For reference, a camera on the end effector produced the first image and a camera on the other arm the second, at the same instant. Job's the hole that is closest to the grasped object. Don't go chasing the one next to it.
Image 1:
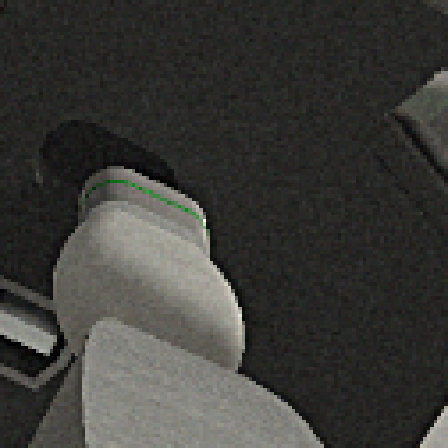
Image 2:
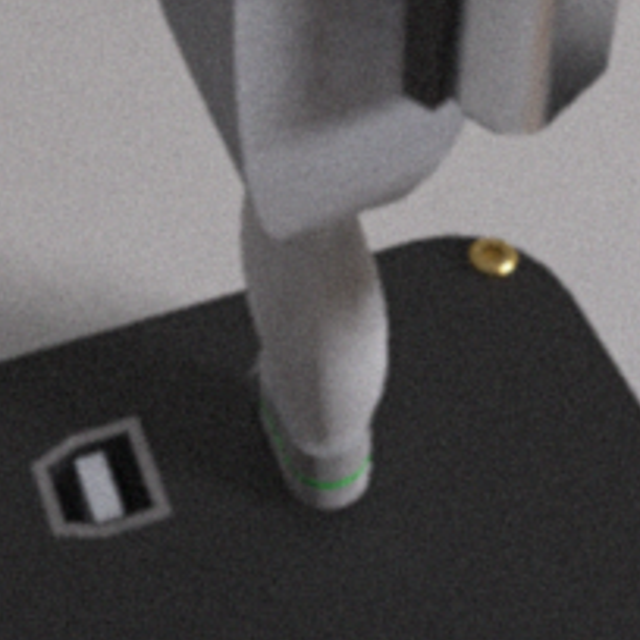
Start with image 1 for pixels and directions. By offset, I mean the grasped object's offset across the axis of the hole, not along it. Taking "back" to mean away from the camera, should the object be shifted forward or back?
forward
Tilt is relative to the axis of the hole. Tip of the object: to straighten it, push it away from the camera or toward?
Away
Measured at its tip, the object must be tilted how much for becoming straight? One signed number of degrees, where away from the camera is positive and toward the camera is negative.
+3°
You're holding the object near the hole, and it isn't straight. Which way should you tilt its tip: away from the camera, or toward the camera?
away
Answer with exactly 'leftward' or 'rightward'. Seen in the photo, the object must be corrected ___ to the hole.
leftward
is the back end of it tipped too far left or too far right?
right
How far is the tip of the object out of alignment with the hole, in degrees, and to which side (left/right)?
2 degrees, left
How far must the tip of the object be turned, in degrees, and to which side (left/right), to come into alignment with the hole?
2 degrees, right
